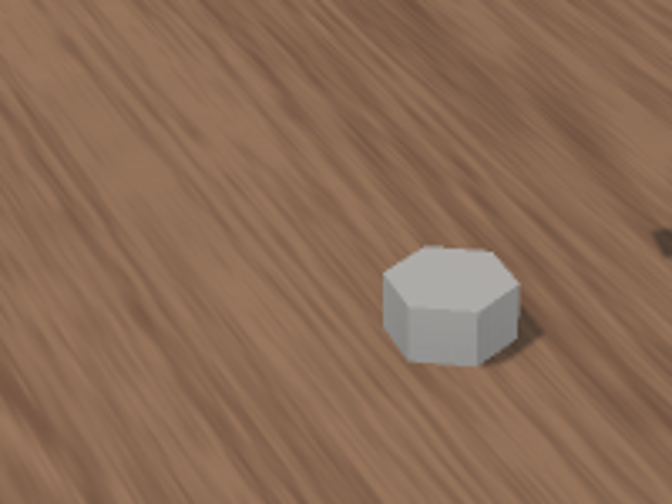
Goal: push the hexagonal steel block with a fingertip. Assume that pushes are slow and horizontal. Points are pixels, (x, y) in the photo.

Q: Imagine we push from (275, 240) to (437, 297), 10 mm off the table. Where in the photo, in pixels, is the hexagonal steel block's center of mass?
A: (450, 305)

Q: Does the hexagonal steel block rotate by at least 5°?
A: No.
